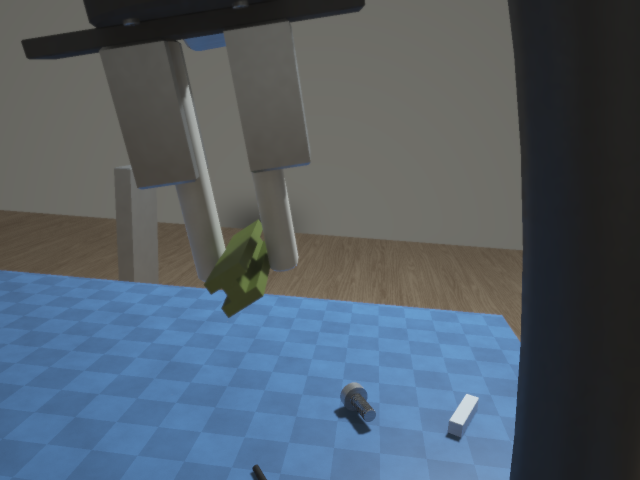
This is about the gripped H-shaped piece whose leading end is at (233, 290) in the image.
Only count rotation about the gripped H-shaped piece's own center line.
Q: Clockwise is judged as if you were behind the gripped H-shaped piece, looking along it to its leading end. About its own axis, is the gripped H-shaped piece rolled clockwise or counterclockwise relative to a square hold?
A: clockwise
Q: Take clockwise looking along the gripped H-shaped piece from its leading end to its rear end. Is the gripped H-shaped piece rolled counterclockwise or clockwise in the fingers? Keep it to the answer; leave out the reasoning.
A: counterclockwise
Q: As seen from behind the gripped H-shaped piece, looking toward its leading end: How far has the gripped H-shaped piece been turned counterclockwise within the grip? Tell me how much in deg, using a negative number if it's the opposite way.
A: -24
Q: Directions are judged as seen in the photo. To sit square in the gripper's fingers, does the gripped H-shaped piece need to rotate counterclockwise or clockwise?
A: clockwise
